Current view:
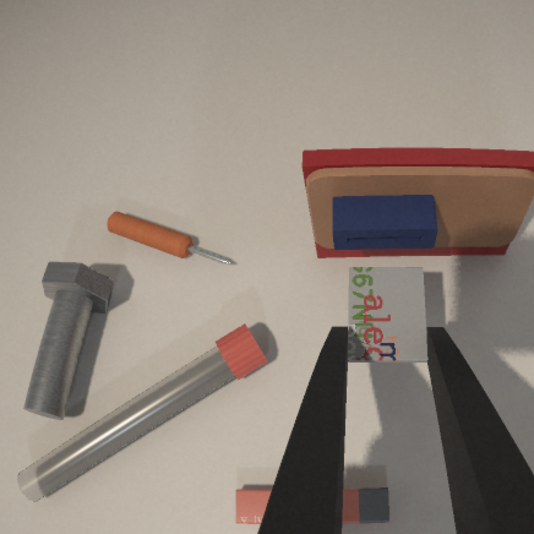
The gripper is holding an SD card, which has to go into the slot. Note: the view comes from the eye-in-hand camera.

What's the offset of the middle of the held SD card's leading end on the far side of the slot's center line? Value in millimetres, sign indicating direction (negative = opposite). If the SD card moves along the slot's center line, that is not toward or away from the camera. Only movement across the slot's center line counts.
2
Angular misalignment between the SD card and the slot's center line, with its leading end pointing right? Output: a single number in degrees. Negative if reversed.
1
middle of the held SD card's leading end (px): (386, 268)
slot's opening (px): (384, 239)
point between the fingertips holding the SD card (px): (387, 338)
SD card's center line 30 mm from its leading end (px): (387, 355)
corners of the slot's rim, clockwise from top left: (347, 238), (422, 236), (421, 241), (347, 242)
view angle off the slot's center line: 58°
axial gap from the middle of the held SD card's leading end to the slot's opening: 9 mm
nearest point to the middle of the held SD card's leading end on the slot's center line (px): (386, 264)
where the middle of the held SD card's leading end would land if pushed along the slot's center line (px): (384, 243)
